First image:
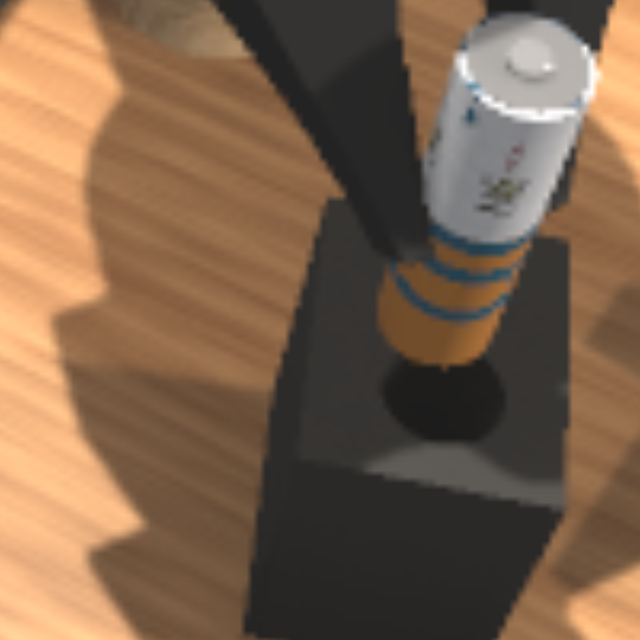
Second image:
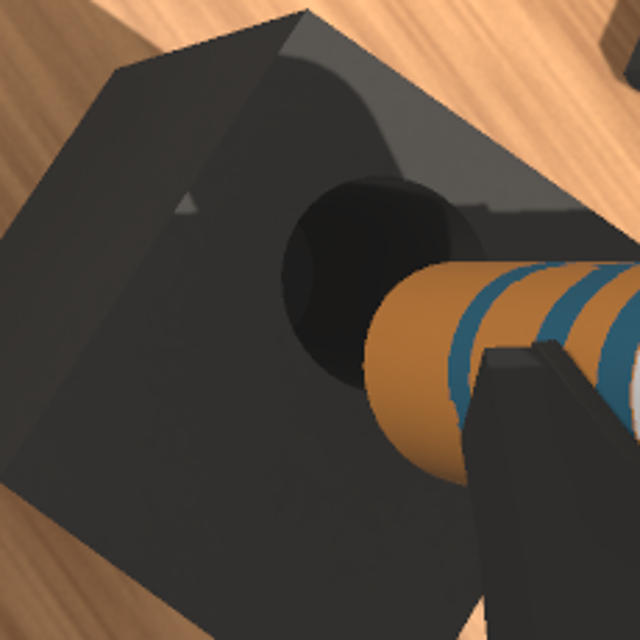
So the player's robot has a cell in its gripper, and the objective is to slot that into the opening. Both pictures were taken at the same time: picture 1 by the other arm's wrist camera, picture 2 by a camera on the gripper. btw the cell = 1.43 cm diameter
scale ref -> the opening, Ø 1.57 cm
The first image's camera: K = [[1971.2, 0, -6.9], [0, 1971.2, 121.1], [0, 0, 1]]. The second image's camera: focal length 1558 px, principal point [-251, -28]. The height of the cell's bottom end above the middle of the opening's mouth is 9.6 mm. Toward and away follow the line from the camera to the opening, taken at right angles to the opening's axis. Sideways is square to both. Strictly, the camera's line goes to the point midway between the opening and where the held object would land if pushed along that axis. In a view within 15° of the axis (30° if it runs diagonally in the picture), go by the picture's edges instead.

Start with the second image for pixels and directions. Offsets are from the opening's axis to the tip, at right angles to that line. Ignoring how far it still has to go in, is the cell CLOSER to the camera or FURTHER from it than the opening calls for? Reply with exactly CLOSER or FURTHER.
FURTHER
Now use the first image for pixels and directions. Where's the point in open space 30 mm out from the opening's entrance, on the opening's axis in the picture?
[499, 251]
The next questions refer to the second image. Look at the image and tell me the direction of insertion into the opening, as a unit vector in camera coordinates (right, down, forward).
[-0.06, 0.15, 0.99]
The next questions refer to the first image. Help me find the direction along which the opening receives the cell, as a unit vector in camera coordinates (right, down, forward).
[-0.04, 0.64, 0.77]
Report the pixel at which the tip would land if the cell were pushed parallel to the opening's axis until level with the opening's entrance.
[418, 360]
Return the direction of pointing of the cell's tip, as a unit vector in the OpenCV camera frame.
[-0.02, 0.61, 0.80]
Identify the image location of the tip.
[434, 317]
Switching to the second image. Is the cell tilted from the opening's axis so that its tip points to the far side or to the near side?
near side
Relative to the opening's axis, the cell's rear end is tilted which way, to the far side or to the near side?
far side
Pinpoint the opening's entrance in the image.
[387, 284]
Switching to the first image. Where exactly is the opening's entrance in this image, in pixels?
[442, 391]
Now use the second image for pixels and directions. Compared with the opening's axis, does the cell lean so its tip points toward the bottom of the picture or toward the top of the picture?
down
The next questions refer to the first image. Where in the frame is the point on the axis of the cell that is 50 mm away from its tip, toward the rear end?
[528, 63]
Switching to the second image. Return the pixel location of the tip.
[464, 371]
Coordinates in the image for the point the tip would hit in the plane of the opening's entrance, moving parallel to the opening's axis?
[396, 358]
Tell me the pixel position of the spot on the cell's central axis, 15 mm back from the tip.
[609, 390]
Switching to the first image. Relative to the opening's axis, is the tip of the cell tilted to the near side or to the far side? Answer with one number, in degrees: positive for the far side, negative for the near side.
3
